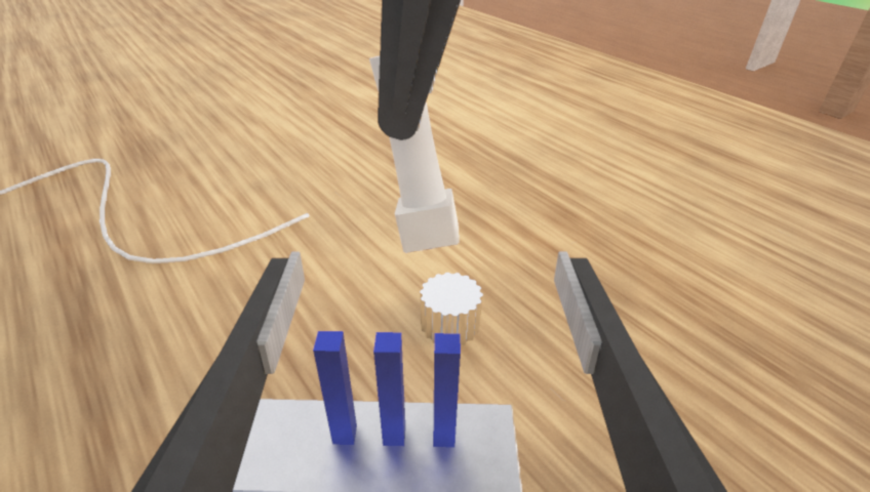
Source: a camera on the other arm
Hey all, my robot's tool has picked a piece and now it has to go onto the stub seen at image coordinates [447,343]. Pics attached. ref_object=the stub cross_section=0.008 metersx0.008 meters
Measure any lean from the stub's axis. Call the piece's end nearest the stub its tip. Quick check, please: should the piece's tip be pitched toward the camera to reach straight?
No

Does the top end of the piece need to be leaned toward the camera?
Yes

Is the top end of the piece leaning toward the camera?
No

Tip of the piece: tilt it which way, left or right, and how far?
12° to the left

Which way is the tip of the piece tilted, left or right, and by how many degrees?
Right, 12 degrees

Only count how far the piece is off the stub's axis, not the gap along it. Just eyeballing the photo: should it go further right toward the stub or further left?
It should go further right.

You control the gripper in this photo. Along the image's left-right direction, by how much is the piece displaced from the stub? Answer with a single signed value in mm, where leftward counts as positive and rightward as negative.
+5.2 mm

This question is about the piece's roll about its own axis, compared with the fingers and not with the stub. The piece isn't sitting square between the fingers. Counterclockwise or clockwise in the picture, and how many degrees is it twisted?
Counterclockwise, 17°

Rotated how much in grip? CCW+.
+17°

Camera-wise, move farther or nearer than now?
Nearer
